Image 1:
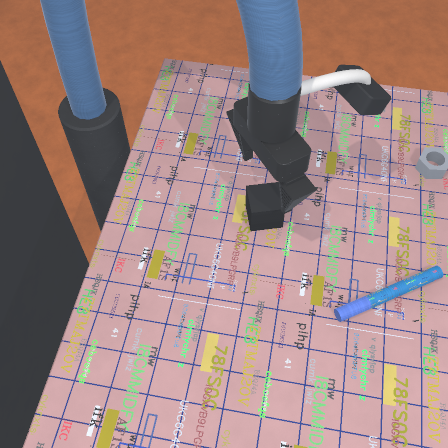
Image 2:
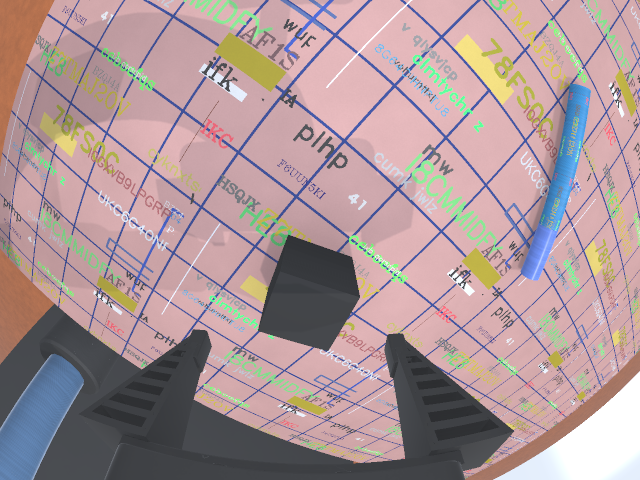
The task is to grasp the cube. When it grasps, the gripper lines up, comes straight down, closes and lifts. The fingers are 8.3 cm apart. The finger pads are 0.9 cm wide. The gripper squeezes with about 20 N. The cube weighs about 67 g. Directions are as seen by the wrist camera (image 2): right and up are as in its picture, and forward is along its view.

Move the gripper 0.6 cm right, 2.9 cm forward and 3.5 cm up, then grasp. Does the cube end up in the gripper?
No

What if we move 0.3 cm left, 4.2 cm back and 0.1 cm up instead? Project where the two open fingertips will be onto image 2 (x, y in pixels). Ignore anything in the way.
(161, 371) and (401, 382)

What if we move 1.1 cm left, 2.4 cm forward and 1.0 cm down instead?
(208, 341) and (356, 346)
